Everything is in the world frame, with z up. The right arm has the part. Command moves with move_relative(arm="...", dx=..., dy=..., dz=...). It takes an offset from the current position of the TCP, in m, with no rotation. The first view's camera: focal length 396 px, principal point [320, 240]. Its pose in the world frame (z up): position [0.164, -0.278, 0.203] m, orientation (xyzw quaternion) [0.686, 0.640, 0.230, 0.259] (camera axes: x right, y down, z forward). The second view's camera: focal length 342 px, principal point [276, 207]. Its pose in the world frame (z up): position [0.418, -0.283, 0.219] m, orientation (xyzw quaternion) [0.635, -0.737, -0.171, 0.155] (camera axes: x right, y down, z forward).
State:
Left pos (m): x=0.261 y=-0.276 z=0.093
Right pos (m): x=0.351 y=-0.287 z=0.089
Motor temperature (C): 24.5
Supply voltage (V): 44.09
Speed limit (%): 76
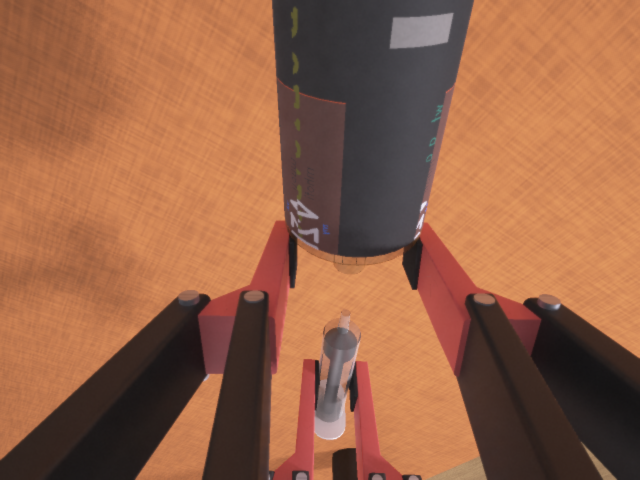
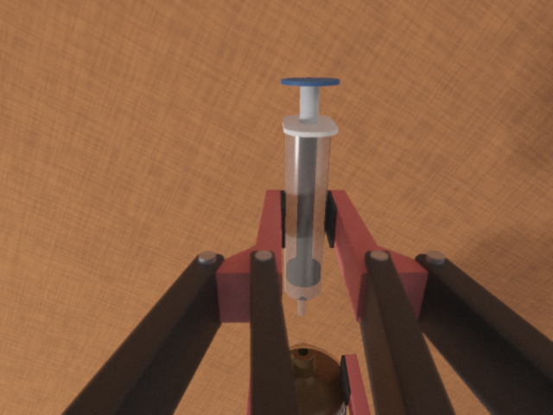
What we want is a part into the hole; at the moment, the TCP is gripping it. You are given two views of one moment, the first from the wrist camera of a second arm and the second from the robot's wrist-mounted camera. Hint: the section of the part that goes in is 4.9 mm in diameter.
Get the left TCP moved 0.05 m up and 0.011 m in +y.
move_relative(arm="left", dx=0.000, dy=0.011, dz=0.050)

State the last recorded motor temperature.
24.5 C
